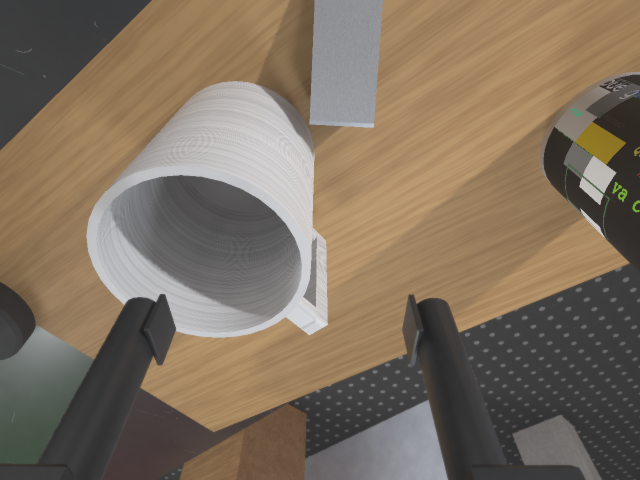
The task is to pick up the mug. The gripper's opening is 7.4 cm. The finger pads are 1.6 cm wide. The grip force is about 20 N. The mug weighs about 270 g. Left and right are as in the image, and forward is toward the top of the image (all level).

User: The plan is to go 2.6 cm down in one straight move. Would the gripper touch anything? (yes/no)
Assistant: no
